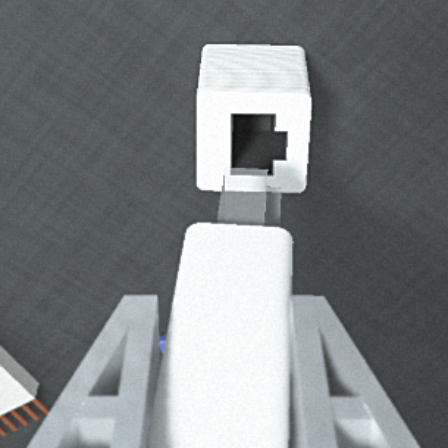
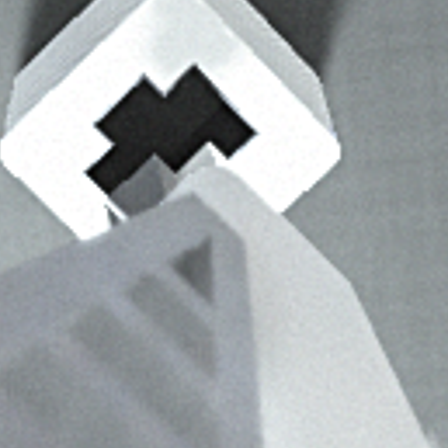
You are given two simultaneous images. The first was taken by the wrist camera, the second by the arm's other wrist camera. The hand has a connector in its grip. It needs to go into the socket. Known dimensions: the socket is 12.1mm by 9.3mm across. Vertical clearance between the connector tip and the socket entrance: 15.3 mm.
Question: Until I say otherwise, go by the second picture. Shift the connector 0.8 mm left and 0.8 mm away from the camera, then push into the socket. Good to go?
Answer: No. That move goes the wrong way. Tilt the connector's tail end 5° left, pivoting on its tip. Move the connector 0.8 mm left and 0.8 mm toward the camera. Then guide it straight in.
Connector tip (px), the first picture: (245, 197)
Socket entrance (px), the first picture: (252, 144)
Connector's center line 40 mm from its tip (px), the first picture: (223, 419)
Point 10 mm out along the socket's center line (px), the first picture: (252, 177)
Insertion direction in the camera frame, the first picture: [0.03, -0.45, 0.89]
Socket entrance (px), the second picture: (169, 153)
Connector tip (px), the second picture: (182, 228)
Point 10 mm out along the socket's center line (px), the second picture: (170, 194)
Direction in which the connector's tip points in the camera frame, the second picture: [-0.11, -0.46, 0.88]
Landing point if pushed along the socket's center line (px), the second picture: (179, 162)
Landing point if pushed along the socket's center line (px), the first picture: (246, 144)
